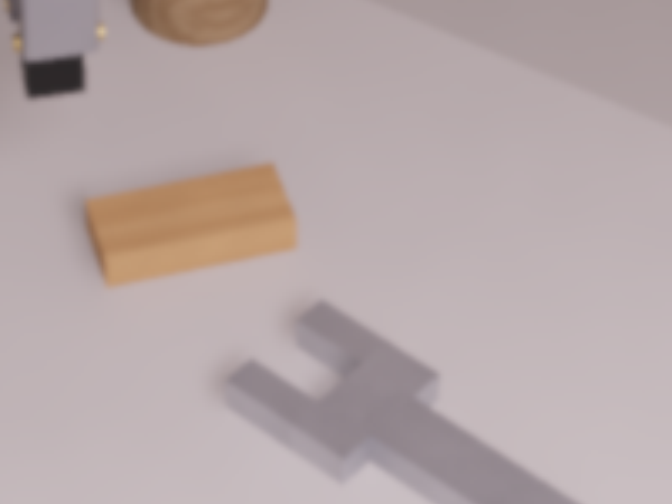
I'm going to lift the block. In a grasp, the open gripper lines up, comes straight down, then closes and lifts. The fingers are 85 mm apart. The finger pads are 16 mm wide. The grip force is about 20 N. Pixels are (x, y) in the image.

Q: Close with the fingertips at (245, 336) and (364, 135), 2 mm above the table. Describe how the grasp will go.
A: It slips out as the fingers close.
